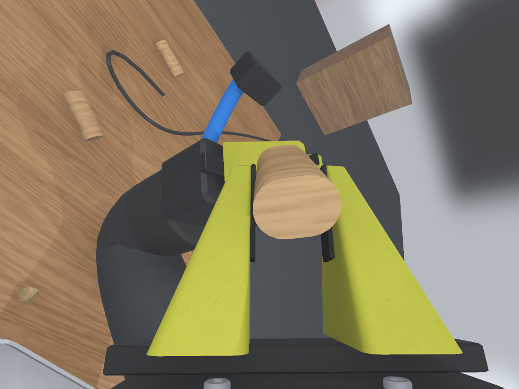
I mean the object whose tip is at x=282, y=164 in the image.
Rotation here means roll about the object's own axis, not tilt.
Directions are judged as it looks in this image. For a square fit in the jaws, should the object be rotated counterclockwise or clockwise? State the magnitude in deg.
Clockwise, 8 degrees
